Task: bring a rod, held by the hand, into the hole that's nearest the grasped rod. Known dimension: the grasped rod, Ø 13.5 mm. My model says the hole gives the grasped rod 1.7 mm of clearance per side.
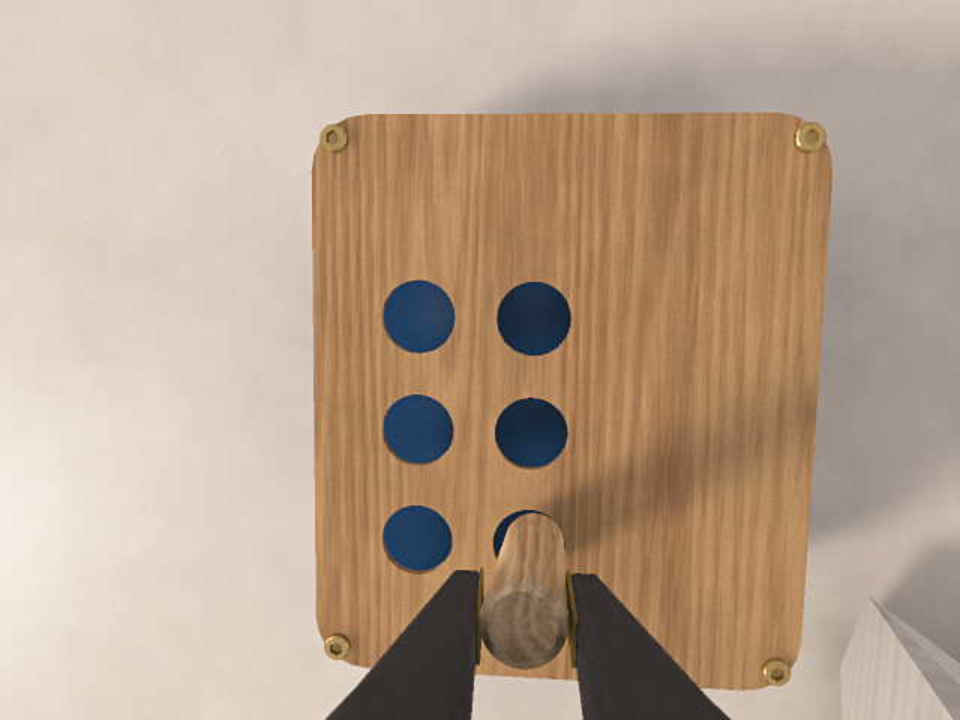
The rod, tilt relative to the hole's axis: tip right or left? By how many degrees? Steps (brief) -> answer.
Tip at (534, 541)
50 mm back along its center line: (524, 611)
If it were straight, that would be at (533, 655)
The difference has a component of 9.6 px left
At about 6.29 px/mm, that's 9.6 / 6.29 = 1.5 mm
Its tail end leans asin(1.5 / 50) = 2° that way, so its tip points right
So: right, 2 degrees

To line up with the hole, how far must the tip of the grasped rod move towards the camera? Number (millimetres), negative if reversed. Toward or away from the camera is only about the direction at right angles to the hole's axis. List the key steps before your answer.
Tip at (534, 541), hole at (528, 544)
Gap along the axis ≈ 2.1 mm
Pushed straight in, it lands at (534, 538)
Its miss has a component of 6.9 px closer to the camera
Scale that way ≈ 4.13 px/mm
Offset = 6.9 / 4.13 = 1.7 mm
So: -1.7

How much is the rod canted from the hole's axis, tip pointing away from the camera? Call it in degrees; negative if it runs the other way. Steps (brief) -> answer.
If it were straight, the rod would be seen about 21° from end-on
It's seen about 13° from end-on
Its tail end leans 21 - 13 = 8° closer to the camera, so its tip points farther from the camera
So: 8
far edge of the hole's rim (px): (527, 579)
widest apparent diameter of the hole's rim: 73 px
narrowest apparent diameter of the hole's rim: 69 px
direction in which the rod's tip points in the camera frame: [0.11, 0.04, 0.99]
